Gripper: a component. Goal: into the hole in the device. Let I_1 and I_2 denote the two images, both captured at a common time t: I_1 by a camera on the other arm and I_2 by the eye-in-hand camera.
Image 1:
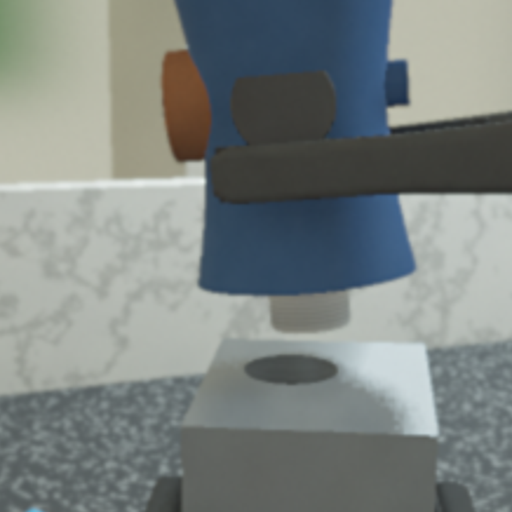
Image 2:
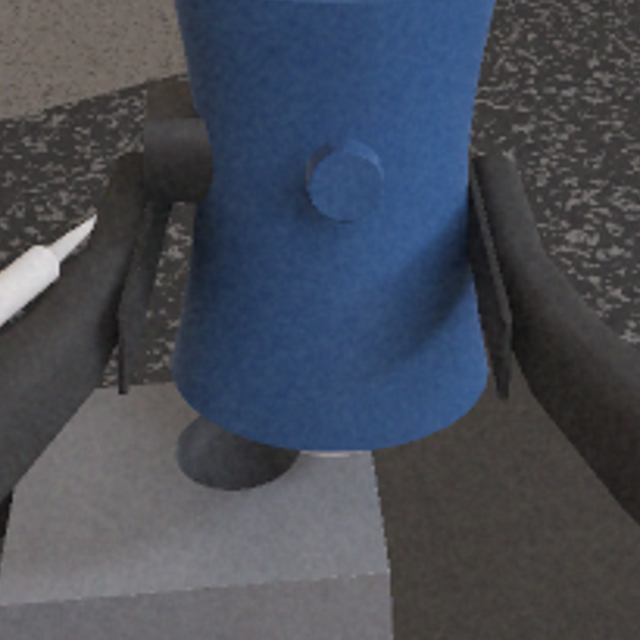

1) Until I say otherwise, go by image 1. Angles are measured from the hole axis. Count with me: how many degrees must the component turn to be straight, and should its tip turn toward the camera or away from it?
4 degrees, away from the camera.
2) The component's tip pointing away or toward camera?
toward
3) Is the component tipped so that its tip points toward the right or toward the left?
Its tip points toward the right.
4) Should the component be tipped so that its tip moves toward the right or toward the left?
Its tip should move toward the left.
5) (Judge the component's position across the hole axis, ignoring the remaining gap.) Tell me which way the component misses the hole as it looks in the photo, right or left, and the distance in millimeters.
Right, 2 millimeters
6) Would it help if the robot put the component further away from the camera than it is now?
No
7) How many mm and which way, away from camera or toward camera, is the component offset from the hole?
8 mm away from the camera.
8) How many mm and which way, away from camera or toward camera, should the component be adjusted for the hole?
8 mm toward the camera.
